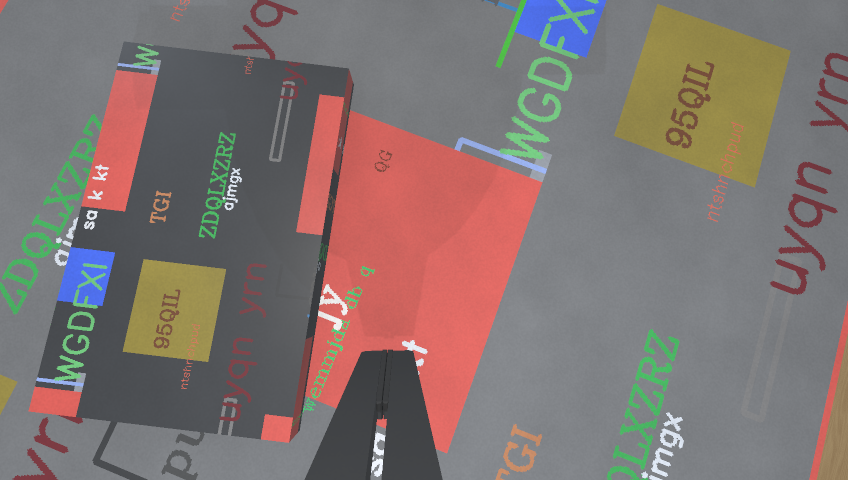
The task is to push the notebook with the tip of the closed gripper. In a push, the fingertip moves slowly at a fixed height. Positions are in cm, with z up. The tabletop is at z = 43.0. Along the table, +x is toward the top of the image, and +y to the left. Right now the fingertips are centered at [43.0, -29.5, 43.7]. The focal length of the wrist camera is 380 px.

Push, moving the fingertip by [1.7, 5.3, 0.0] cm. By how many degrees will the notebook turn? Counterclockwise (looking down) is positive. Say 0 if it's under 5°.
-17

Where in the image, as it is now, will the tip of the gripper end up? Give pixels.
[231, 306]

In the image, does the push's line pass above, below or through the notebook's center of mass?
Below it

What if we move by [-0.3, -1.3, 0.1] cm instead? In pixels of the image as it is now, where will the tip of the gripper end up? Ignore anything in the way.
[428, 366]

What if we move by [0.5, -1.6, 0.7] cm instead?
[436, 345]
